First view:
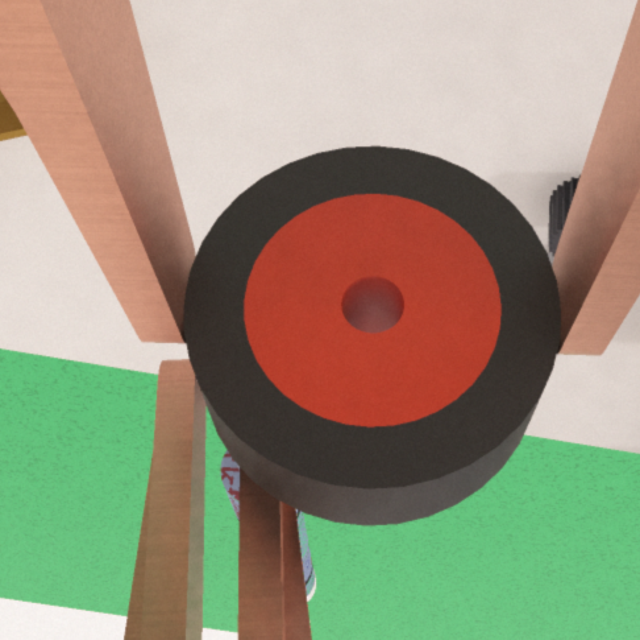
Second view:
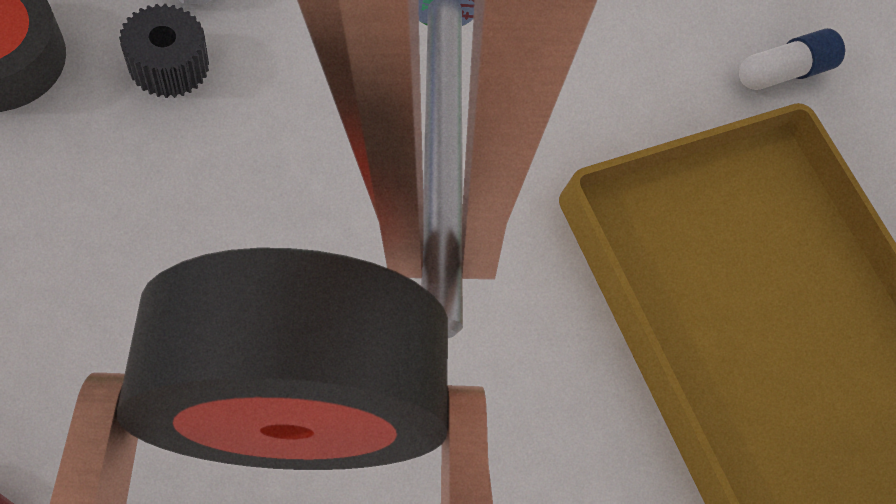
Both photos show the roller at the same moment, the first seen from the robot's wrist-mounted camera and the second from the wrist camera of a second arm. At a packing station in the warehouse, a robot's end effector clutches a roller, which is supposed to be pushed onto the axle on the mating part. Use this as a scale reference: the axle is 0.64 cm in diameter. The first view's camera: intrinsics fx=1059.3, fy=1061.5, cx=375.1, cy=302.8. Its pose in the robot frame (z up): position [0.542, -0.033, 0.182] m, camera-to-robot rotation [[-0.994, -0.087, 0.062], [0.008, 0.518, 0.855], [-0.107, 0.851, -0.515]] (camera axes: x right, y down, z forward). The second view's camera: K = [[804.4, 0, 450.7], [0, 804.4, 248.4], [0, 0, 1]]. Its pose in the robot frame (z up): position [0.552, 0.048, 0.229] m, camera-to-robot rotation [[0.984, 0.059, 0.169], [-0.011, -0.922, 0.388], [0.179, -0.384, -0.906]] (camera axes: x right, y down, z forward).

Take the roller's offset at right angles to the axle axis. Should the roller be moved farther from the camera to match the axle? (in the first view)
Yes
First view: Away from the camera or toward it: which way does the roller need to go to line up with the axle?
away
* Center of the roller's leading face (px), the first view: [371, 361]
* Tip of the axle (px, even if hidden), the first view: [212, 315]
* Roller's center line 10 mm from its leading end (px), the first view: [372, 327]
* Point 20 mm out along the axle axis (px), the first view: [189, 238]
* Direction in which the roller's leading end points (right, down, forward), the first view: [-0.01, 0.43, 0.90]
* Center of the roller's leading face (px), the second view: [299, 316]
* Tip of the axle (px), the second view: [441, 333]
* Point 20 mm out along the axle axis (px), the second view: [439, 470]
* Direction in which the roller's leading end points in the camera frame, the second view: [0.00, -0.88, 0.48]
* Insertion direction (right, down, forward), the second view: [0.00, -0.88, 0.48]
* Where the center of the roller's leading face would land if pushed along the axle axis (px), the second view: [299, 311]
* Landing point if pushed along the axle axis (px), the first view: [371, 363]
